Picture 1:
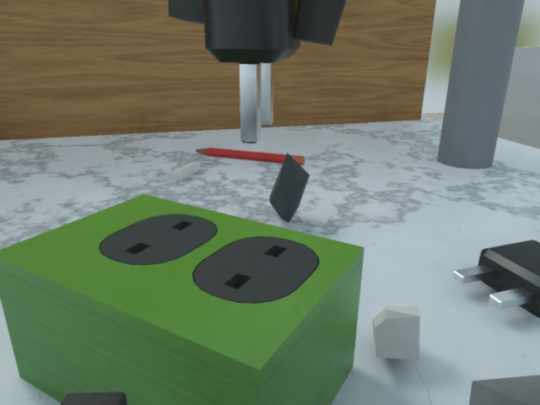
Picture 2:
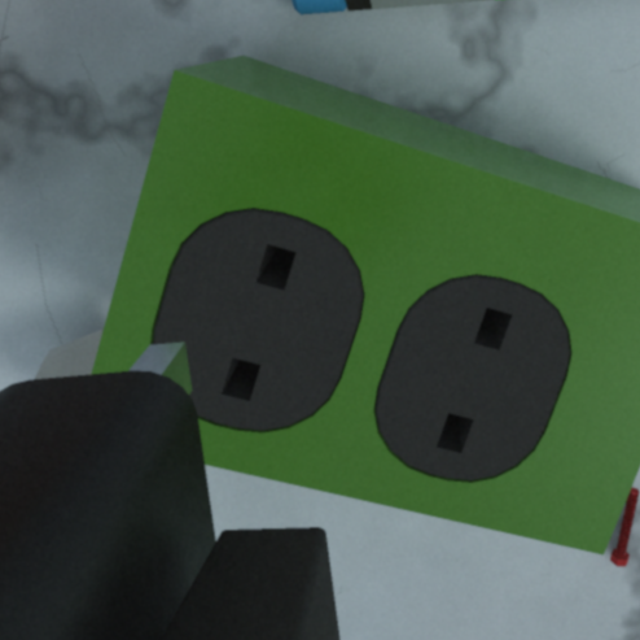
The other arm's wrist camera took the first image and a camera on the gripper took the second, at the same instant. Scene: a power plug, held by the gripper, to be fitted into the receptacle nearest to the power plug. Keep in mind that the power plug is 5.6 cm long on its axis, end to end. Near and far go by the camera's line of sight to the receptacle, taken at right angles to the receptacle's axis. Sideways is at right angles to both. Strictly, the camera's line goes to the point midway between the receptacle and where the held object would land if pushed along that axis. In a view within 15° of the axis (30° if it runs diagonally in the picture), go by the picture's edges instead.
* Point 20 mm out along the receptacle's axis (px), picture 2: (231, 375)
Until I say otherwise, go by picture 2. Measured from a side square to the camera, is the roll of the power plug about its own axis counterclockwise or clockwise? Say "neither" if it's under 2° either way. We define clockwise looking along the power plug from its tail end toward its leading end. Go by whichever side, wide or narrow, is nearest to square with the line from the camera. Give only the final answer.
Counterclockwise
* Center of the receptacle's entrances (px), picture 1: (258, 265)
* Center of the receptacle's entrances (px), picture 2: (258, 324)
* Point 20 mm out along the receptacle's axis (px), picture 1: (257, 204)
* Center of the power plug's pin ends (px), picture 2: (184, 448)
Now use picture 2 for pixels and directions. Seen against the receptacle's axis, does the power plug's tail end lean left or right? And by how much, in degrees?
0°
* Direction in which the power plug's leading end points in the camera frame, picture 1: [-0.01, 0.94, 0.35]
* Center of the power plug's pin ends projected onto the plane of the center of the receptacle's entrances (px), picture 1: (259, 266)
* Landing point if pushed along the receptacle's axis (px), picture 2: (255, 320)
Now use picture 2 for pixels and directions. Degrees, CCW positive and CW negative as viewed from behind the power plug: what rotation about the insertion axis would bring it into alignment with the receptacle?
-22°
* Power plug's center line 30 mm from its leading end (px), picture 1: (258, 12)
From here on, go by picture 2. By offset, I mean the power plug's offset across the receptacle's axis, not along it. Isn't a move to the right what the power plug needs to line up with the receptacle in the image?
Yes
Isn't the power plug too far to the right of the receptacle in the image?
No
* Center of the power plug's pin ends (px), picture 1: (258, 132)
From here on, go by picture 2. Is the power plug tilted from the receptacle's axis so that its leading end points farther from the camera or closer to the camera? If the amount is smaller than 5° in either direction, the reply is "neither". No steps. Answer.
neither
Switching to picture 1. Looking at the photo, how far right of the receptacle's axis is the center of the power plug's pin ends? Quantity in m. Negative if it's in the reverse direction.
0.0003
